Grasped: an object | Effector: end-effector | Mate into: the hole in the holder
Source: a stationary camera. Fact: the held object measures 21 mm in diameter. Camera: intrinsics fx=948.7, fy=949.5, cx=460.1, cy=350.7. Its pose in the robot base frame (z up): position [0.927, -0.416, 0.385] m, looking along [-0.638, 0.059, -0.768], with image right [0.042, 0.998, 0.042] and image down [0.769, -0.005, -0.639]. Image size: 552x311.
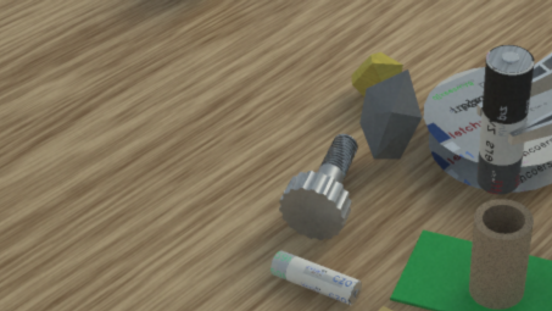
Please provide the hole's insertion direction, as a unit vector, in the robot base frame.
[0.00, 0.00, -1.00]
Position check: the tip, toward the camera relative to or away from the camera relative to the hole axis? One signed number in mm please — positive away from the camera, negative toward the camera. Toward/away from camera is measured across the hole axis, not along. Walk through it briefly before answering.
Tip at (498, 180), hole at (503, 219)
Gap along the axis ≈ 28.3 mm
Pushed straight in, it lands at (494, 223)
Its miss has a component of 4.9 px toward the camera
Scale that way ≈ 1.32 px/mm
Offset = 4.9 / 1.32 = 3.7 mm
Answer: -3.7
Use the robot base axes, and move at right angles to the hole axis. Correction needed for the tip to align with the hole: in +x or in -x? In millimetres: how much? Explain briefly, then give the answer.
Move right ≈ 4.7 mm, along [0.13, 0.99, 0.00]
Move away from the camera ≈ 3.7 mm, along [-0.99, 0.13, 0.00]
x: 4.7 × 0.13 + 3.7 × -0.99 = -3.1 mm
Answer: -x, 3.1 mm
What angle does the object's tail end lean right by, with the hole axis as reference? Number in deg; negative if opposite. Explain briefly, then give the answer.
Tip at (498, 180)
50 mm back along its center line: (506, 96)
If it were straight, that would be at (506, 93)
The difference has a component of 0.7 px right
At about 2.23 px/mm, that's 0.7 / 2.23 = 0.3 mm
Its tail end leans asin(0.3 / 50) = 0° that way
Answer: 0
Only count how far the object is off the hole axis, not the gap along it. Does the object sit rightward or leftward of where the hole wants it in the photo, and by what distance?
Leftward, 4.7 mm
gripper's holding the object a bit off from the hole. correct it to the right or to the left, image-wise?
to the right
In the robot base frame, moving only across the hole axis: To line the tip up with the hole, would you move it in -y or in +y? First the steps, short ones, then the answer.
Move right ≈ 4.7 mm, along [0.13, 0.99, 0.00]
Move away from the camera ≈ 3.7 mm, along [-0.99, 0.13, 0.00]
y: 4.7 × 0.99 + 3.7 × 0.13 = 5.1 mm
Answer: +y
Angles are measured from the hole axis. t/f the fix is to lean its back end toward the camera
false
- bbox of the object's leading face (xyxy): [476, 165, 519, 195]
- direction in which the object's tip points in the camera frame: [-0.04, 0.60, 0.80]
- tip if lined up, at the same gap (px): (508, 176)
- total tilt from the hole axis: 3°
